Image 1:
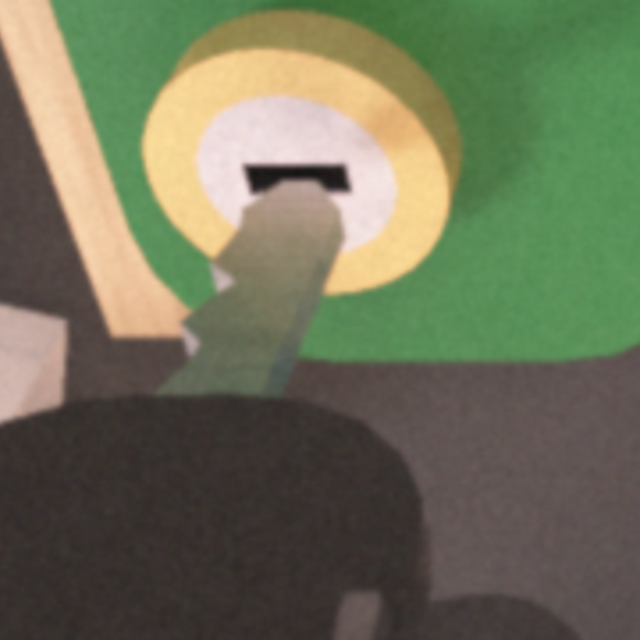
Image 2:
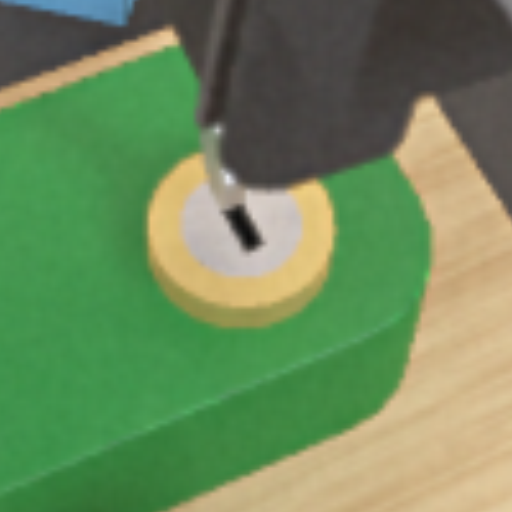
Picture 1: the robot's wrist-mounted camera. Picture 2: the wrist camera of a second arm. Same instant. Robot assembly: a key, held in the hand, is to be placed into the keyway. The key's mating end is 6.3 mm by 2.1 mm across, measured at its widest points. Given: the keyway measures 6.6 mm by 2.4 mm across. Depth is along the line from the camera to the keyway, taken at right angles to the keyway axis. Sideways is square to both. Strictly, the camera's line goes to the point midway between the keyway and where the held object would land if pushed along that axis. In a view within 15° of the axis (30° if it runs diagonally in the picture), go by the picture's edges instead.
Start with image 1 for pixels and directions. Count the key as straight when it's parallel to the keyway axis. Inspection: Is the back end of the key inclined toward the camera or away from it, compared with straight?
The back end is inclined 3° toward the camera.

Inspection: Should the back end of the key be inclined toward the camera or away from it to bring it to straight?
The back end should be inclined 3° away from the camera.

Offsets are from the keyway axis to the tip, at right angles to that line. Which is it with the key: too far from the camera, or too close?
Too close to the camera, 1.7 mm.

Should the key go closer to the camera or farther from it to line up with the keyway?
Farther

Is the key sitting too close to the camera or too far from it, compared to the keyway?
Too close

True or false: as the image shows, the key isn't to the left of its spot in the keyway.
True

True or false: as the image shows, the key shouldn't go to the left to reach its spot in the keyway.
False

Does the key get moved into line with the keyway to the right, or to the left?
left
